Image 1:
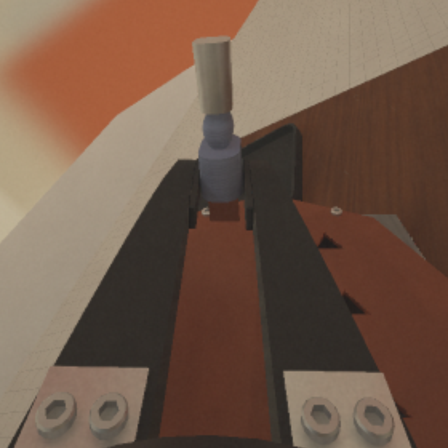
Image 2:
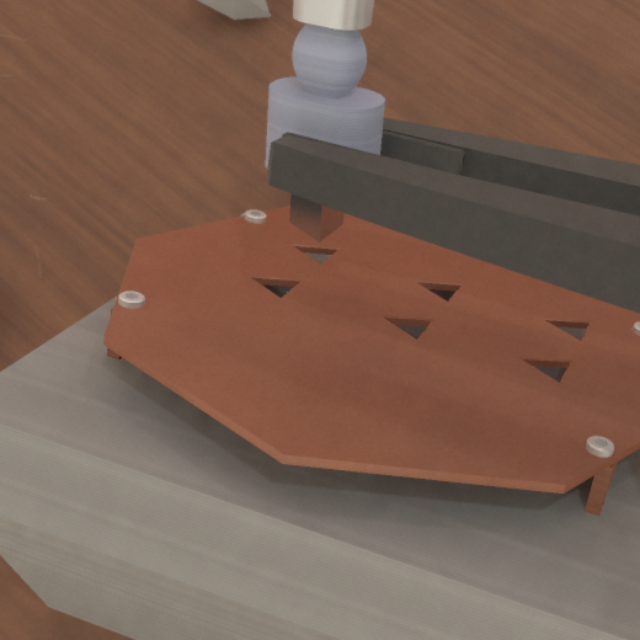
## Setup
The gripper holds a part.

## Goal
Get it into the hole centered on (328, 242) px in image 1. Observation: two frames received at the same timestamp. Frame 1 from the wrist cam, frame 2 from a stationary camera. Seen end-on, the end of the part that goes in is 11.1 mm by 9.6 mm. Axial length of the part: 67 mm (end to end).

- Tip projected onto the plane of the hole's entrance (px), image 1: [226, 267]
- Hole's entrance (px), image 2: [317, 252]
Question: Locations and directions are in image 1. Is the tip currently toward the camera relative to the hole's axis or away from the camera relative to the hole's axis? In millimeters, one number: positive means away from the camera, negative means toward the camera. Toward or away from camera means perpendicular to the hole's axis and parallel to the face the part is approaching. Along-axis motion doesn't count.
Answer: -21
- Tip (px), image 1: [225, 216]
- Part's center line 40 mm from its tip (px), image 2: [330, 37]
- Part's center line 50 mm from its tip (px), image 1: [215, 88]
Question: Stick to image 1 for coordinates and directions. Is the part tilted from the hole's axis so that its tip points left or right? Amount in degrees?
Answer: Right, 4°
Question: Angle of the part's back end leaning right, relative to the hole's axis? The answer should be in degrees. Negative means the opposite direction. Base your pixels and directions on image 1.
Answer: -4
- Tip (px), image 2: [317, 230]
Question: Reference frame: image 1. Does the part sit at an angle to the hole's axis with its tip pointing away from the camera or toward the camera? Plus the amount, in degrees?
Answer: Toward, 3°
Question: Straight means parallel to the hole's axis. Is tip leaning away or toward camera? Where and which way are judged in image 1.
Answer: toward
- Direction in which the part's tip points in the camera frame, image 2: [-0.10, 0.90, 0.42]
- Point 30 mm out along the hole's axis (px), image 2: [335, 135]
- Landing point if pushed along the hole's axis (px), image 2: [300, 334]
